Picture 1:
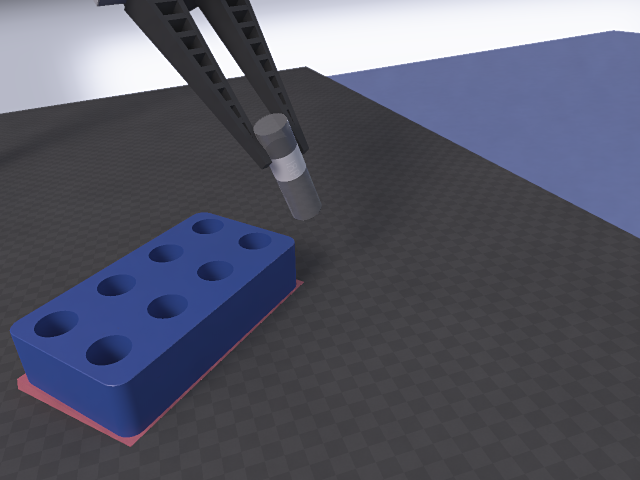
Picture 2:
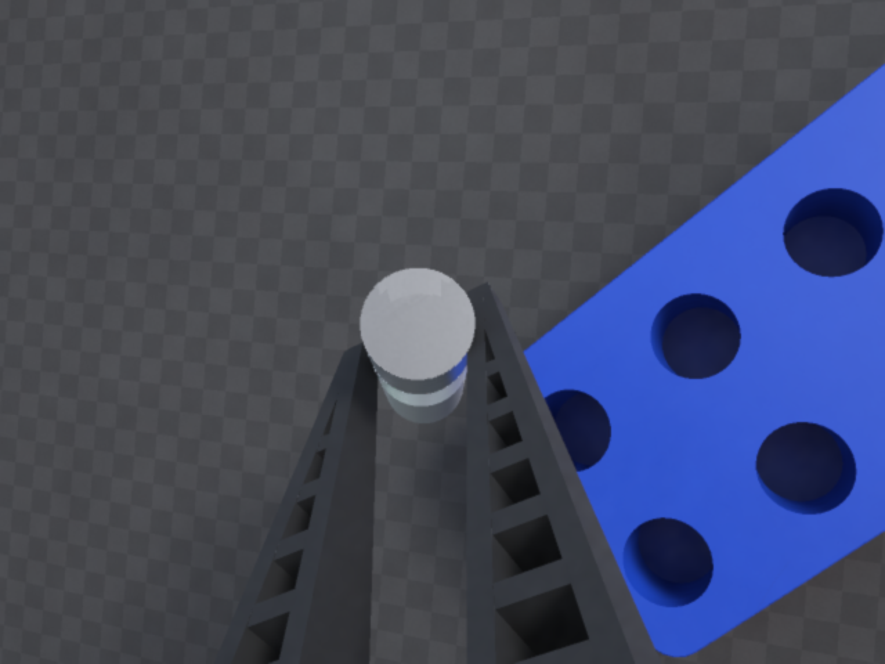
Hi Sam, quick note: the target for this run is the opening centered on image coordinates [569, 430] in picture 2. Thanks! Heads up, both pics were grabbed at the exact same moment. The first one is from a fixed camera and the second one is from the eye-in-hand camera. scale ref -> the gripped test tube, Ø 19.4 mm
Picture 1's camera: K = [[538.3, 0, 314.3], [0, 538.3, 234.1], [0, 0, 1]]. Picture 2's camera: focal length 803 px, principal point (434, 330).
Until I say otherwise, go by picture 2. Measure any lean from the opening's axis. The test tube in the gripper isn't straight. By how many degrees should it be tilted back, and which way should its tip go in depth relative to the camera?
21°, tip toward the camera

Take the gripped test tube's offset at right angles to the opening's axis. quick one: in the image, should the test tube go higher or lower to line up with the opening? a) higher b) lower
b

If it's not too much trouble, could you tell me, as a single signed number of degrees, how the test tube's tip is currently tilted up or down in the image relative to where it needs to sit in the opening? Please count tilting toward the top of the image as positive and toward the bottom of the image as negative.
-7°

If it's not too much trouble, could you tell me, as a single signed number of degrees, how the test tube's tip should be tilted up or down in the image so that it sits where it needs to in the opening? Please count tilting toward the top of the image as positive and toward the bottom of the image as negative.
+7°

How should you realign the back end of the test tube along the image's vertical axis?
Tilt it down

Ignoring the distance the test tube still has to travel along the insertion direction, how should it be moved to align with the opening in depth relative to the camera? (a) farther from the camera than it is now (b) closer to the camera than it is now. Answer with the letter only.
b

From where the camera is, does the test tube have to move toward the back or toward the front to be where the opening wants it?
front
